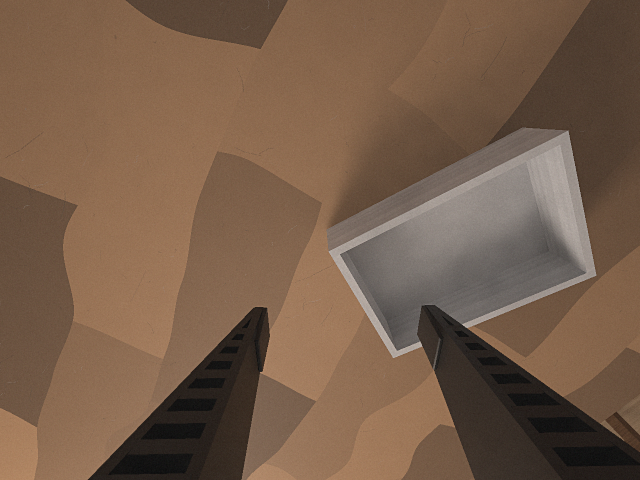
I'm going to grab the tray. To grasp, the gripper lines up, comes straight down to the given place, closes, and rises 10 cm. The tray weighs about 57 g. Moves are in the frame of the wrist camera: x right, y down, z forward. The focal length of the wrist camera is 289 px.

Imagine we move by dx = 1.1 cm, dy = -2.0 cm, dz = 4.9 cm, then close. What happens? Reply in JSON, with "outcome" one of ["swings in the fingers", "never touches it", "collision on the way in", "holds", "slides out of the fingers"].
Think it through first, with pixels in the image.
Open fingertips: [303, 260] and [408, 259]
Their height above the table: 1.1 cm
Way in: clear.
The fingers overlap it by 1.8 cm from their tips.
Width at the pads: 1.1 cm
Once gripped, the pads press on it head-on.
Weight: about 57 g
Center of mass: [449, 247], 5.8 cm horizontally from the middle of where it's gripped
The pads can hold that.
Answer: {"outcome": "holds"}

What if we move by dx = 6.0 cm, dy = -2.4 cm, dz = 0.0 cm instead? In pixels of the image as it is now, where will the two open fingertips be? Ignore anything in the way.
[425, 260] and [574, 258]
